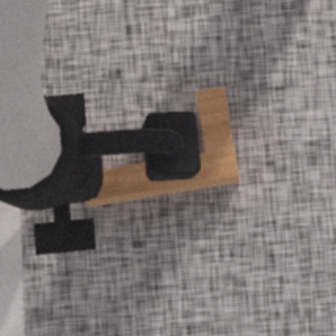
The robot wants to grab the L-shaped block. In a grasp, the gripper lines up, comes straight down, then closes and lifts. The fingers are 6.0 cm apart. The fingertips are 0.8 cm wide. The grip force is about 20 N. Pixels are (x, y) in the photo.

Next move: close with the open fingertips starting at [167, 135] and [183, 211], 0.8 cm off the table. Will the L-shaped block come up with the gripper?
Yes.
